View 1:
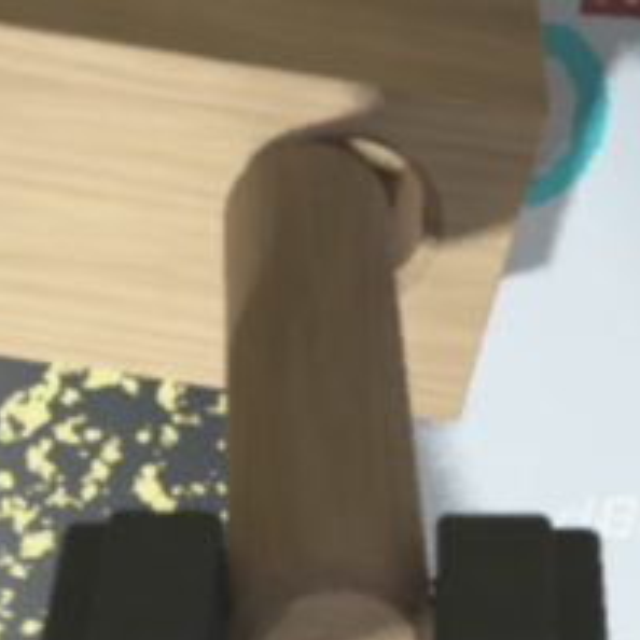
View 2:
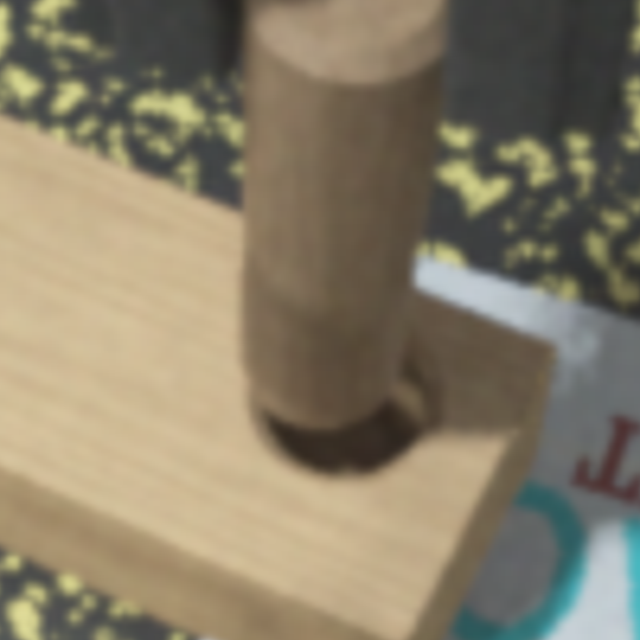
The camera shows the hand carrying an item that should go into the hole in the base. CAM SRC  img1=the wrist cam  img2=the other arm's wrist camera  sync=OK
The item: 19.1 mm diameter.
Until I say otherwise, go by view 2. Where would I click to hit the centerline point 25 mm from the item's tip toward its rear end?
[330, 253]

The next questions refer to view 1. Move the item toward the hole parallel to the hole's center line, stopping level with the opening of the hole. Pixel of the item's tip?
[305, 205]

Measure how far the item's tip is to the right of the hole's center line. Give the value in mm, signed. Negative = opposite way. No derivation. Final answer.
-4.3

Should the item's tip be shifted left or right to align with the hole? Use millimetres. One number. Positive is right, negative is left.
4.3

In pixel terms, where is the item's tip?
[305, 209]

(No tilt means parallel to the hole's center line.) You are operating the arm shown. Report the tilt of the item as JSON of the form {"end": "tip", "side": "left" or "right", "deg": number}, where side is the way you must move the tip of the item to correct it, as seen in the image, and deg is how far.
{"end": "tip", "side": "right", "deg": 4}

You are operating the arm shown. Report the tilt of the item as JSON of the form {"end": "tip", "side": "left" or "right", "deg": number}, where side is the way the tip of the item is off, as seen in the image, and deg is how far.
{"end": "tip", "side": "left", "deg": 4}

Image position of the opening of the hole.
[341, 226]

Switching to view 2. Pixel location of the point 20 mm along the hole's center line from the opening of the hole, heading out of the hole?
[345, 305]

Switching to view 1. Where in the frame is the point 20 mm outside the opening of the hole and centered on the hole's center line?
[337, 332]

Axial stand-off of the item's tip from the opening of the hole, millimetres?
0.7 mm

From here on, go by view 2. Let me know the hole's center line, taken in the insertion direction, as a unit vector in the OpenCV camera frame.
[0.01, 0.39, 0.92]

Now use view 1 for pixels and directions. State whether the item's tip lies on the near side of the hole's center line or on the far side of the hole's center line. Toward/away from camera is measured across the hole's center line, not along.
near side

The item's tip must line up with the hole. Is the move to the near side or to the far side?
far side

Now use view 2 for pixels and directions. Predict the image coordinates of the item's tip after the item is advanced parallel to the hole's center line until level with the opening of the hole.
[319, 367]

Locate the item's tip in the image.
[319, 365]

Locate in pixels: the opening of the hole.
[346, 395]

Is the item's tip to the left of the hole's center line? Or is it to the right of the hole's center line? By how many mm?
left, 3.1 mm

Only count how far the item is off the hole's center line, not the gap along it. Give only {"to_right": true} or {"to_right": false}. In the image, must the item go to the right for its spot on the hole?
{"to_right": true}
